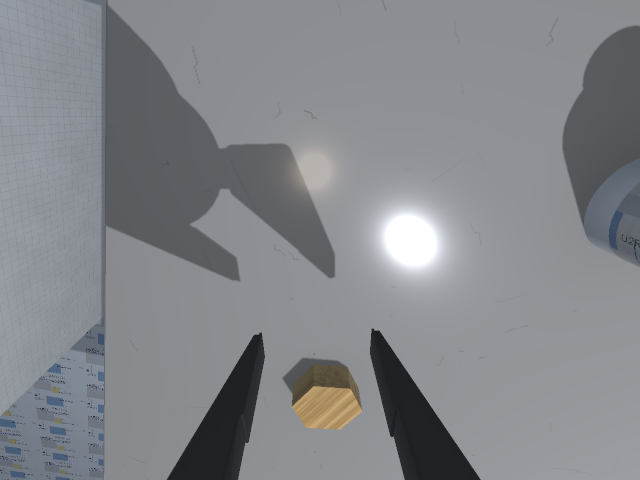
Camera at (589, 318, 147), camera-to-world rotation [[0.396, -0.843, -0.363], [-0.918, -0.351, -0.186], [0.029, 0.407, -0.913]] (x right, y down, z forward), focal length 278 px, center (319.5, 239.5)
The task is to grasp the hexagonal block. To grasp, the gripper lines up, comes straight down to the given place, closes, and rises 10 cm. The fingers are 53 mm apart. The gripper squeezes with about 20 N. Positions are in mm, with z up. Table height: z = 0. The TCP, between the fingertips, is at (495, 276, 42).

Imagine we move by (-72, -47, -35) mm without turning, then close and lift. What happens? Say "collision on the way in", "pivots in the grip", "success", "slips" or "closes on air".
collision on the way in
